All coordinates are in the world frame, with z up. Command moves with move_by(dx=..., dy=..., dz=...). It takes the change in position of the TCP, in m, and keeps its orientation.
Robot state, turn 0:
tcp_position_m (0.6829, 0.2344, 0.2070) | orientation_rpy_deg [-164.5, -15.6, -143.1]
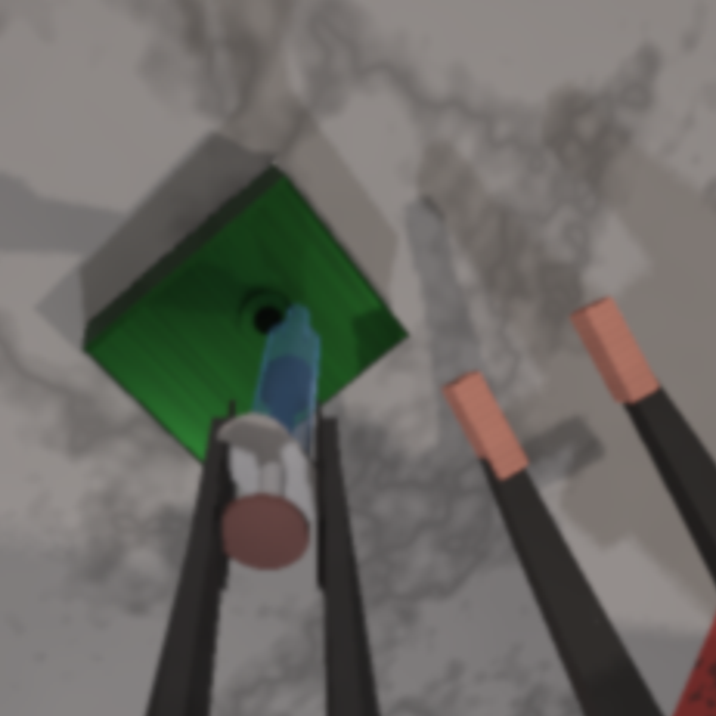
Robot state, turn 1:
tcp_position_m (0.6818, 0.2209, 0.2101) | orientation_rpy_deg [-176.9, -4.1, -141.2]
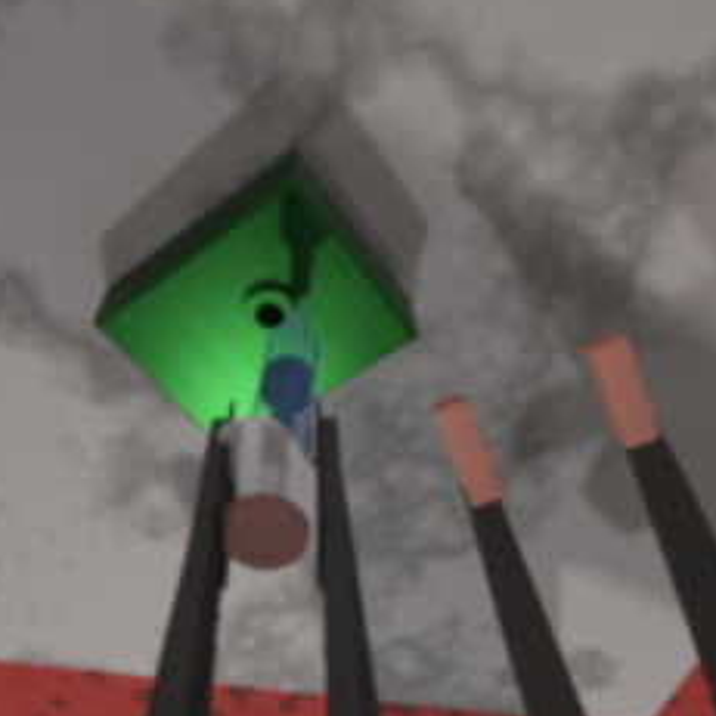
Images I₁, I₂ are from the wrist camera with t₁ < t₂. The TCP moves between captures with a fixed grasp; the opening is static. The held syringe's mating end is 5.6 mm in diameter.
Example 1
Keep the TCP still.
move_by(dx=0.0000, dy=0.0000, dz=0.0000)
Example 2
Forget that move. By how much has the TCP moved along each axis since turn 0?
(-0.0011, -0.0135, 0.0031)
